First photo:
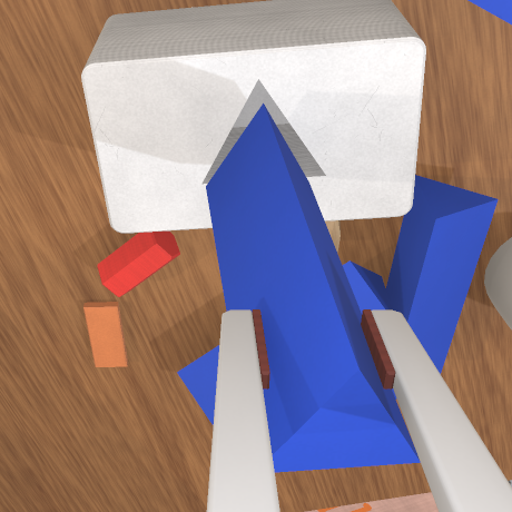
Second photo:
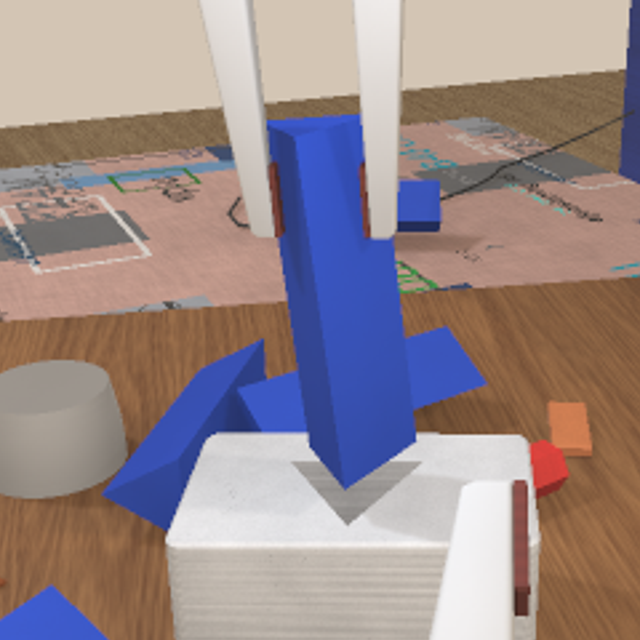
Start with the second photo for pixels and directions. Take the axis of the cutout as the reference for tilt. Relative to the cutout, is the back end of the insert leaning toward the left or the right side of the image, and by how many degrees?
Toward the left side, 6 degrees
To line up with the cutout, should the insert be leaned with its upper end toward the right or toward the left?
Its upper end should be leaned toward the right.
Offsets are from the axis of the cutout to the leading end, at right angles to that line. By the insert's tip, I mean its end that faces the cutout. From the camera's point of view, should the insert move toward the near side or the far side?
Toward the far side.
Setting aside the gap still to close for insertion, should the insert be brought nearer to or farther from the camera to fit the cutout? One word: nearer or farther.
farther
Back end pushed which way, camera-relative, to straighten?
Toward the camera.
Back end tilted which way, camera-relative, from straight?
Away from the camera.
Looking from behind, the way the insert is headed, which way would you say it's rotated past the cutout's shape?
Clockwise.
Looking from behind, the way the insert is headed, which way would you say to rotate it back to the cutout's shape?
Counterclockwise.
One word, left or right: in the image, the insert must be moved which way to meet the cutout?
left
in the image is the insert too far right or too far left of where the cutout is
too far right
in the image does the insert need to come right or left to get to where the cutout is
left
